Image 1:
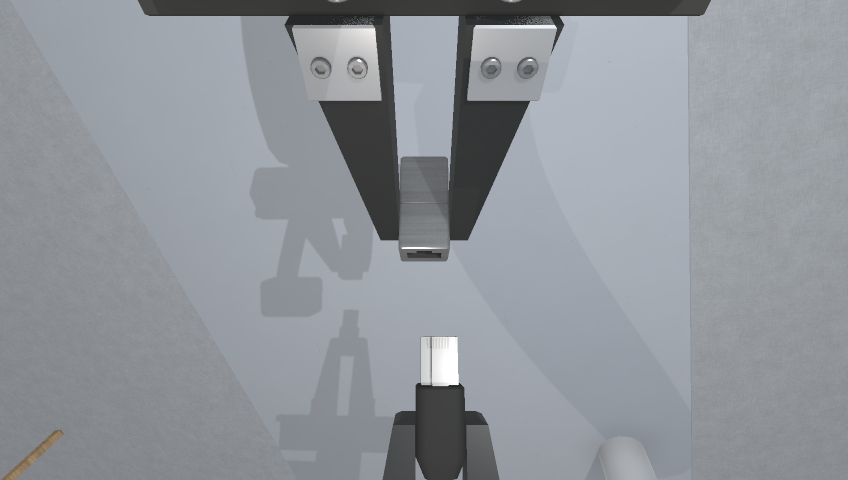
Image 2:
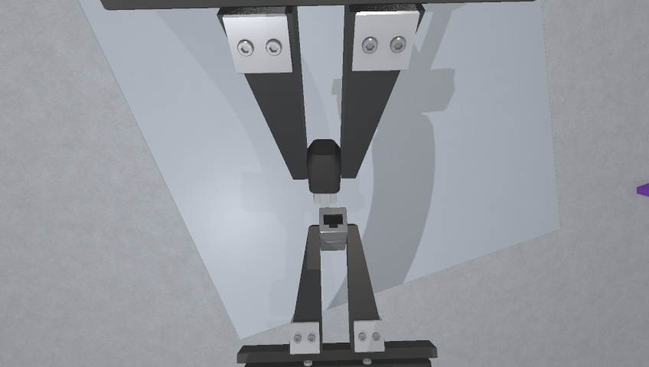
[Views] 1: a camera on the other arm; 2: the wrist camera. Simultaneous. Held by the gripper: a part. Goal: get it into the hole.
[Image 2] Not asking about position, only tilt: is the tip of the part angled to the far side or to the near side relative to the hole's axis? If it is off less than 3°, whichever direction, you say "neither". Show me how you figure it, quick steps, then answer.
Tip at (325, 198)
30 mm back along its center line: (324, 163)
If it were straight, that would be at (324, 167)
The difference has a component of 4.3 px to the far side
At about 1.82 px/mm, that's 4.3 / 1.82 = 2.4 mm
Its tail end leans asin(2.4 / 30) = 5° that way, so its tip points to the near side
Answer: near side
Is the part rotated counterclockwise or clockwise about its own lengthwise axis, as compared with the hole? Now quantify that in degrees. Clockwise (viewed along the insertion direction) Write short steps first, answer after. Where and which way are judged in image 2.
Across its tip, its midline runs from (314, 198) to (336, 198)
Matched to the hole, that would run from (314, 199) to (336, 198)
So it's rolled about 2° clockwise
Answer: clockwise, 2°
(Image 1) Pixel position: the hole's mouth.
(424, 255)
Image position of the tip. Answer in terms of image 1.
(438, 336)
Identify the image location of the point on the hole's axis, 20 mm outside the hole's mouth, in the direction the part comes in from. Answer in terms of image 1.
(424, 313)
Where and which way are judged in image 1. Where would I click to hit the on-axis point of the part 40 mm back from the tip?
(440, 471)
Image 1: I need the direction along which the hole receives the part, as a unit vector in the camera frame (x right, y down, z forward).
[0.00, -0.95, 0.31]
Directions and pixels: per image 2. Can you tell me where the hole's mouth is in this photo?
(333, 219)
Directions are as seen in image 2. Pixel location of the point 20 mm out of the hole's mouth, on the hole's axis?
(333, 204)
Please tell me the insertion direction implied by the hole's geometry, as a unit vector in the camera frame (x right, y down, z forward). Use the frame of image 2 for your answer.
[0.01, 0.52, 0.86]
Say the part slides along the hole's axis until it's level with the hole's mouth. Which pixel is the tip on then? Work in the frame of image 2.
(325, 220)
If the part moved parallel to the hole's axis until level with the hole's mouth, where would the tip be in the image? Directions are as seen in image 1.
(437, 255)
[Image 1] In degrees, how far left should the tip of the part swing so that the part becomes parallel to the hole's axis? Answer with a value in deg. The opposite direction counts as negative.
0
